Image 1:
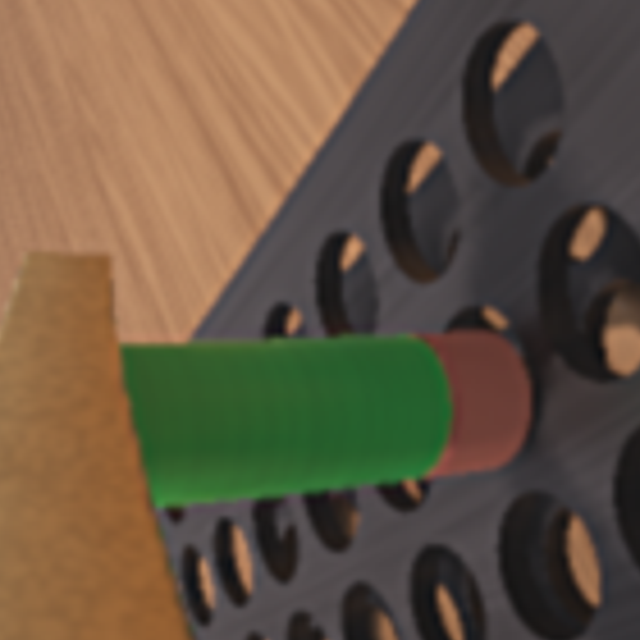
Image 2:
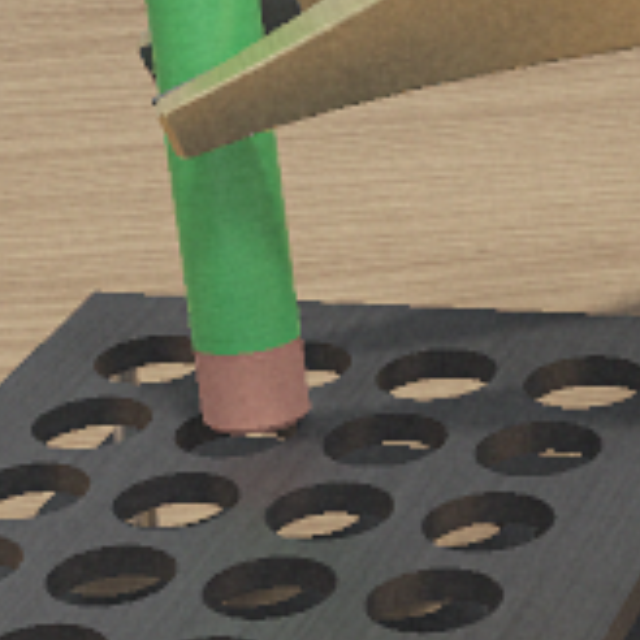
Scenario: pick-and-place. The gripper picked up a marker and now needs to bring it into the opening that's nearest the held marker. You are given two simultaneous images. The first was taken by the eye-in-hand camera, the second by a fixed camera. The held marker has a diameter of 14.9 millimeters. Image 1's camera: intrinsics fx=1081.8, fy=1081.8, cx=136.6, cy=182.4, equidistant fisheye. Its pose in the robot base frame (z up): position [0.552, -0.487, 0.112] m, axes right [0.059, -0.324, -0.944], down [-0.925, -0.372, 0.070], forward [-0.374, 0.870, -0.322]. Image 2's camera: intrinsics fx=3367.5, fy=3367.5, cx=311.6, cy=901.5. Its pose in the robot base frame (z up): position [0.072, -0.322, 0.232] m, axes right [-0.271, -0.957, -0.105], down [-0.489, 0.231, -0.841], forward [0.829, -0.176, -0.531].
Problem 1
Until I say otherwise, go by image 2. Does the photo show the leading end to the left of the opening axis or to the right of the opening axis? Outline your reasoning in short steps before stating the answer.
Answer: Leading end at x=257, y=419, opening at x=235, y=430
Gap along the axis ≈ 1.0 mm
Pushed straight in, it lands at x=258, y=426
Its miss has a component of 22.6 px to the right
Scale that way ≈ 7.25 px/mm
Offset = 22.6 / 7.25 = 3.1 mm
=> Right
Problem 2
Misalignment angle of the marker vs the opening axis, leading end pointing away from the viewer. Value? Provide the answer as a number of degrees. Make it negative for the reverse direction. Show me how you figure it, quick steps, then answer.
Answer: If it were straight, the marker would be seen about 66° from end-on
It's seen about 74° from end-on
Its back end leans 74 - 66 = 8° away from the viewer, so its leading end points toward the viewer
=> -8
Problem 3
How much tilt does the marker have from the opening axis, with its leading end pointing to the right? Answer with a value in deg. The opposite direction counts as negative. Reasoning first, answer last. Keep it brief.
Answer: Leading end at x=257, y=419
50 mm back along its center line: x=209, y=54
If it were straight, that would be at x=213, y=66
The difference has a component of 2.5 px to the left
At about 7.65 px/mm, that's 2.5 / 7.65 = 0.3 mm
Its back end leans asin(0.3 / 50) = 0° that way
=> 0
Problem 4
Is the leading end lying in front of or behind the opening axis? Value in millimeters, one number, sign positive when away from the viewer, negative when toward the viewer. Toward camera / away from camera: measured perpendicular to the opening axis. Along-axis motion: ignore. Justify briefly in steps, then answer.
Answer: Image 2: leading end at x=257, y=419, opening at x=235, y=430
Image 1: leading end at x=490, y=399, opening at x=481, y=382
Let g be the gap along the axis, d the offset away from image 2's camera, and s the offset to the right in image 2
s ≈ 3.1 mm
In image 2 it looks 1.1 mm out along the axis: 0.91 g + 0.41 d = 1.1
In image 1 it looks -0.6 mm out along the axis: 0.81 g - 0.44 d - 0.38 s = -0.6
Solving: g = 1.0 mm, d = 0.5 mm
=> 0.5
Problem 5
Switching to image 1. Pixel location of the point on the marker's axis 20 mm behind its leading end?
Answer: x=336, y=412
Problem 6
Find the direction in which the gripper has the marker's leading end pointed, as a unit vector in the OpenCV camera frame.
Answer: [0.92, 0.04, 0.38]
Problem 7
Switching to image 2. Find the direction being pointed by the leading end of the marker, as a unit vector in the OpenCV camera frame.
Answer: [0.12, 0.90, 0.42]
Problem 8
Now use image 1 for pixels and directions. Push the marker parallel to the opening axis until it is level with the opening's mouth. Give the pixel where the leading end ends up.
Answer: x=497, y=397
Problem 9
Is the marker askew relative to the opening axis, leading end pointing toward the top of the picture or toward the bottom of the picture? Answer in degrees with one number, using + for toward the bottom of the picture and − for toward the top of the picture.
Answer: 5
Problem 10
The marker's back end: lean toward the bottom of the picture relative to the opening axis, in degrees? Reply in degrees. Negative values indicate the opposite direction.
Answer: -5
